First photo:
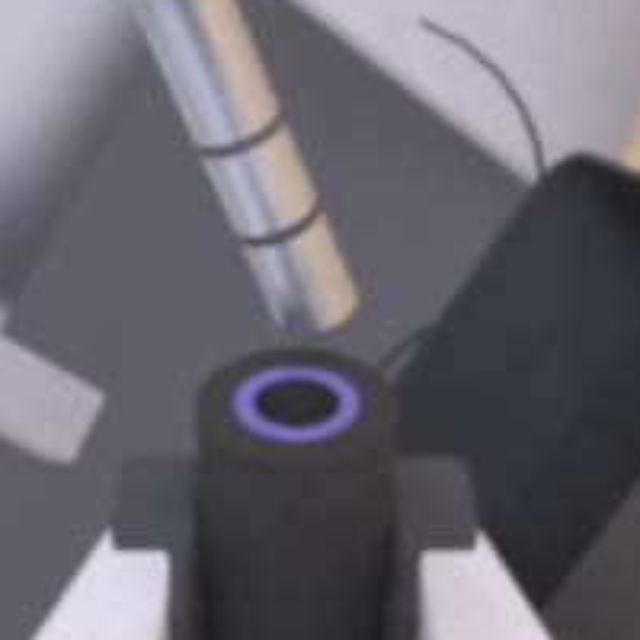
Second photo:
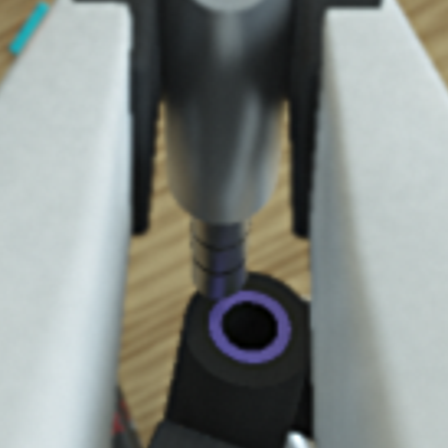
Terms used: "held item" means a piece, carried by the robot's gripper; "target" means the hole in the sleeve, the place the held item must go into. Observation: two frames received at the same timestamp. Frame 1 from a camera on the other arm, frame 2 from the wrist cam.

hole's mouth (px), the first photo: (296, 402)
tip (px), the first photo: (322, 320)
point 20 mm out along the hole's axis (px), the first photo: (299, 159)
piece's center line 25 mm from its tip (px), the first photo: (194, 26)
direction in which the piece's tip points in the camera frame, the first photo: [0.33, 0.80, 0.50]
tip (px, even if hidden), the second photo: (219, 274)
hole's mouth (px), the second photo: (249, 326)
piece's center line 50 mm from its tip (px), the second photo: (225, 75)
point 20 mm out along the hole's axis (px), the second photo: (278, 206)
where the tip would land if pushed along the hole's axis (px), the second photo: (213, 297)
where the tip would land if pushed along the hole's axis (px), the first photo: (321, 365)
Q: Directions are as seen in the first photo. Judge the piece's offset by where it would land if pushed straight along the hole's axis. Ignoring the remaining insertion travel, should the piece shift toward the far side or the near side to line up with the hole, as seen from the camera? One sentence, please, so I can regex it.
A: It should shift toward the near side.
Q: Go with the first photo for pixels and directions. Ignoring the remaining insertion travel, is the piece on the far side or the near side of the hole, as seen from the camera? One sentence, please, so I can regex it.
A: It is on the far side.
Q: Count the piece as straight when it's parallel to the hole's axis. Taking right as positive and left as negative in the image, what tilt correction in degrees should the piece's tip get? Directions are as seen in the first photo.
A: -21°
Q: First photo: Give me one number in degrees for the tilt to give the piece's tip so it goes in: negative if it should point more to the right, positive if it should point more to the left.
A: +21°
